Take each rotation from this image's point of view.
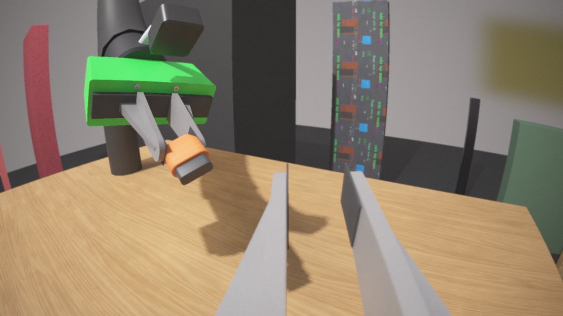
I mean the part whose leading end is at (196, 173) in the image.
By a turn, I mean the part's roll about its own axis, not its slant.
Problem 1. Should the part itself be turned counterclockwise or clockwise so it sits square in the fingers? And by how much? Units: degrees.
31° clockwise
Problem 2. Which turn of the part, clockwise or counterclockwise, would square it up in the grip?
clockwise
